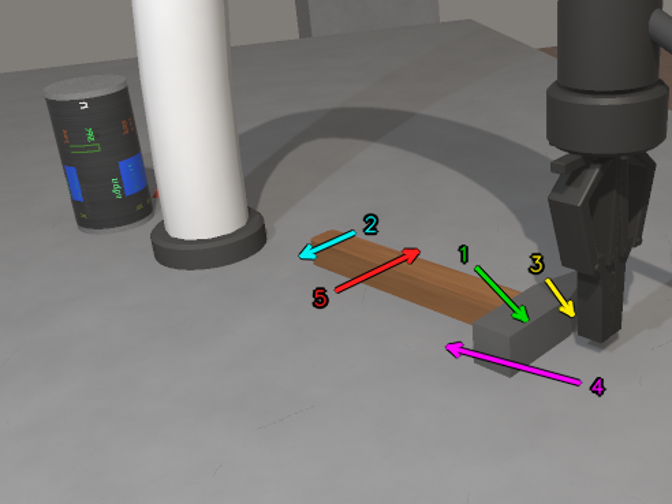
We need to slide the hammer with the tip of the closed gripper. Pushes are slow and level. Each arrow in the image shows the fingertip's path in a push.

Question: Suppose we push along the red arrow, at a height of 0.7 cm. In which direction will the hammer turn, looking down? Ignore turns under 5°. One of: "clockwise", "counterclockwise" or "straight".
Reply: clockwise
